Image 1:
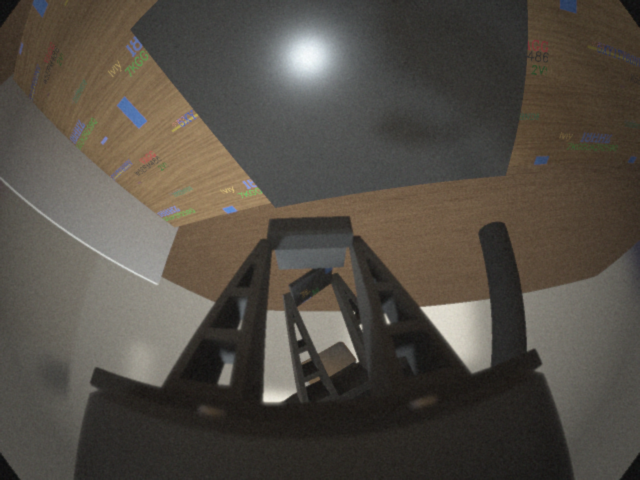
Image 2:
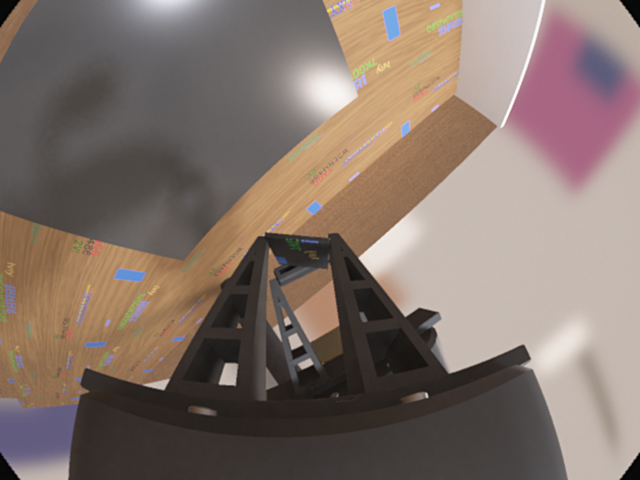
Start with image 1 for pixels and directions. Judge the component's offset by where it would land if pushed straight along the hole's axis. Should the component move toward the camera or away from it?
away

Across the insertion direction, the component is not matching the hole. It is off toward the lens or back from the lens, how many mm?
Toward the lens, 2.2 mm.

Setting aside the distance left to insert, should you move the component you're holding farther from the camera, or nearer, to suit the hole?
Farther

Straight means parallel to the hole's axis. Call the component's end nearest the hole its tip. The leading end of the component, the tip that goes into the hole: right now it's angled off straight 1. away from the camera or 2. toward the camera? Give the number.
2

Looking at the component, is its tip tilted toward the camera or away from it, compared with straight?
toward
